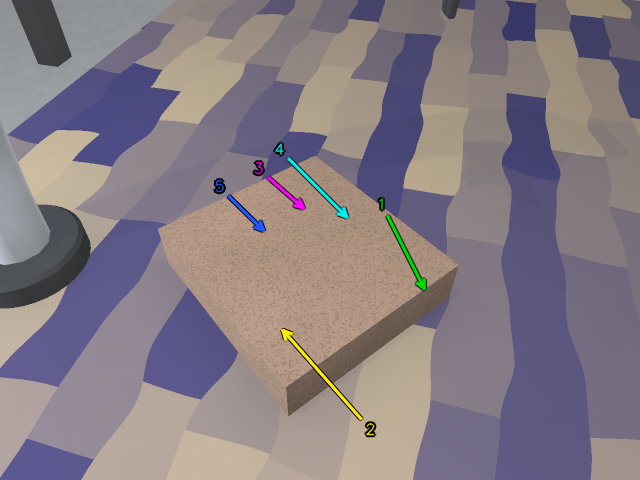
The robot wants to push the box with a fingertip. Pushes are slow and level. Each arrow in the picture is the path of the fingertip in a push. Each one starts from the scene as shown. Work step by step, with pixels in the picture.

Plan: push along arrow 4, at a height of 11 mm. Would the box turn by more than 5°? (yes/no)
Center of mass: [304, 263]
Path: [288, 158] to [346, 216]
Looking along the push, its line passes 58 mm left of the center of mass.
Pushing on the left turns it clockwise.
Answer: yes

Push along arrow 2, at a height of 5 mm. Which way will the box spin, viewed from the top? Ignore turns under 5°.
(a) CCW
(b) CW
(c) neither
Center of mass: [304, 263]
Path: [360, 418] to [283, 330]
Looking along the push, its line passes 40 mm left of the center of mass.
Pushing on the left turns it clockwise.
Answer: b
